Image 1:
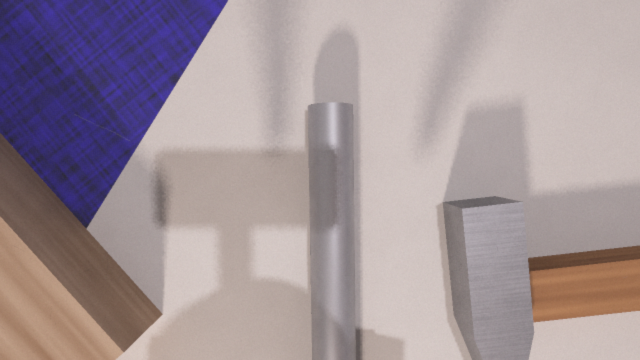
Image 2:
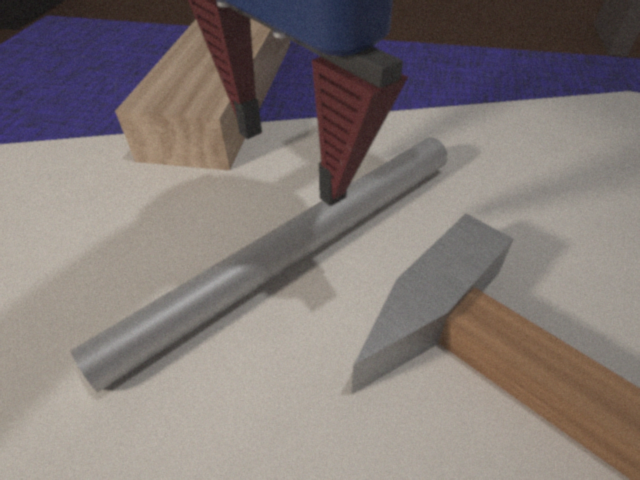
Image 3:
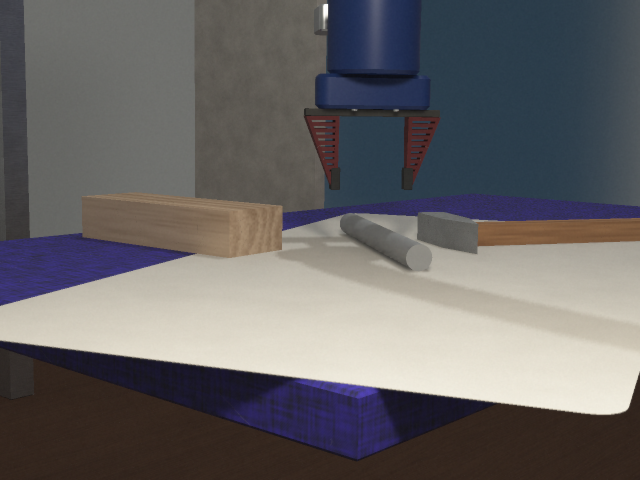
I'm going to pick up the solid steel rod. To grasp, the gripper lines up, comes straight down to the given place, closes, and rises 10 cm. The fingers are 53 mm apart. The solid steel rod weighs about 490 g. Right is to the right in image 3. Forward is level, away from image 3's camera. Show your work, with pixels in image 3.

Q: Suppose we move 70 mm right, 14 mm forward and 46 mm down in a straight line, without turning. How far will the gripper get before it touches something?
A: Path of the gripper's tip: [370, 189] to [452, 243]
Height above the table: 50 mm to 4 mm
After 47 mm, a finger hits the hammer at [450, 220].
Answer: About 47 mm
